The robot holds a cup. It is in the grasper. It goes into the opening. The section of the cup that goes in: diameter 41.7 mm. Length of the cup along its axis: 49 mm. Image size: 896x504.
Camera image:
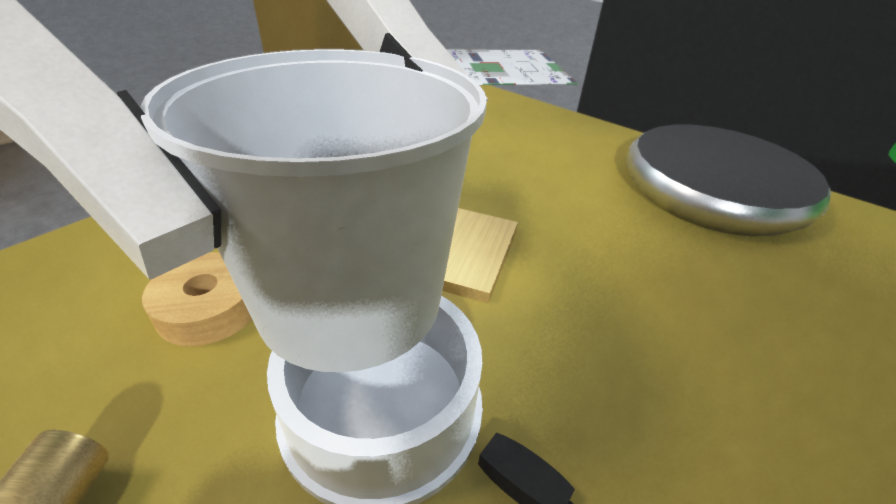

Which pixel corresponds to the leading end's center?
(350, 299)
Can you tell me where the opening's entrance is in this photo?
(377, 352)
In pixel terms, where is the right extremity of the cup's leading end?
(437, 289)
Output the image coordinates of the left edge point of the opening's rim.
(284, 366)
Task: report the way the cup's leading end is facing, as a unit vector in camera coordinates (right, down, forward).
[-0.05, 0.79, 0.61]
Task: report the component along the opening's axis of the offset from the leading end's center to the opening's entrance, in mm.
13 mm
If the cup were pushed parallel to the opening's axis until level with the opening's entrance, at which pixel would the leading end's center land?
(355, 334)
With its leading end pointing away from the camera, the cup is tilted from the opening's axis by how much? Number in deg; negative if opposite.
-2
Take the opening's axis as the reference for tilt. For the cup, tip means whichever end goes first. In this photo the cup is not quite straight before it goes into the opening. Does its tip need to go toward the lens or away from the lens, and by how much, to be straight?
Away from the lens, 2°
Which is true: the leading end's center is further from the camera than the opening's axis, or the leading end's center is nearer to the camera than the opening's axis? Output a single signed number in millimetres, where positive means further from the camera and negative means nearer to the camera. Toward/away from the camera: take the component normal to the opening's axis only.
7
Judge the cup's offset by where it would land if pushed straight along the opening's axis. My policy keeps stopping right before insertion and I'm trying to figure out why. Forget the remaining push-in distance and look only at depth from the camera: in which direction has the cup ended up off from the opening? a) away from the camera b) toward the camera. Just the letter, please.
a
